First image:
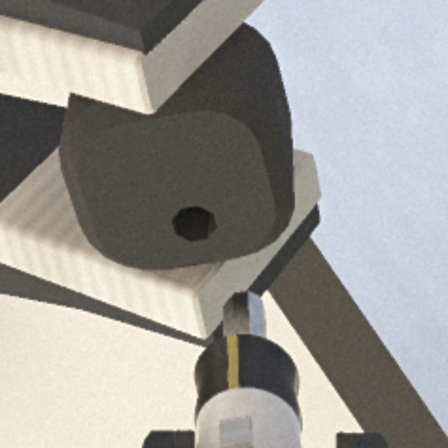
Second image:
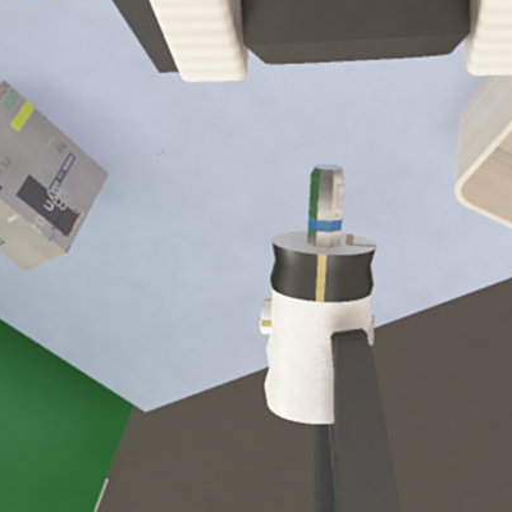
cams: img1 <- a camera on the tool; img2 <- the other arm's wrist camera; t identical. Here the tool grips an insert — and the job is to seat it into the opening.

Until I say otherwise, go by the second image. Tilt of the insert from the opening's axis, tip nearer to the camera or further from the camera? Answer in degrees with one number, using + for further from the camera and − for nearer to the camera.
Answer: -1

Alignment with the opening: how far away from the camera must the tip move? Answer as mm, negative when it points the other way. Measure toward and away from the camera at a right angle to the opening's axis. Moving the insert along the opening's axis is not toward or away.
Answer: -5.6

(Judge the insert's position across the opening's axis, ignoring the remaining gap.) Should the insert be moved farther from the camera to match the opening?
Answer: No

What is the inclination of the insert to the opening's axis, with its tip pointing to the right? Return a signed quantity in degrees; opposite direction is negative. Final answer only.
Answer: 6

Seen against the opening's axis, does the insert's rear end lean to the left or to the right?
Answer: Left
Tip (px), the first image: [243, 302]
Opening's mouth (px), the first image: [194, 223]
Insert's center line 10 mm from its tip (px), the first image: [247, 382]
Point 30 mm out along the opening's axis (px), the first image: [183, 434]
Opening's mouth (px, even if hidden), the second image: [318, 58]
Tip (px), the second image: [328, 166]
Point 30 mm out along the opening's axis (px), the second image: [333, 311]
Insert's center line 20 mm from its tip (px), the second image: [319, 321]
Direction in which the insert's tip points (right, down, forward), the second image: [0.06, -0.99, -0.14]
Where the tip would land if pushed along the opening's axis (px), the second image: [321, 56]
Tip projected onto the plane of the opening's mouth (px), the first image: [244, 216]
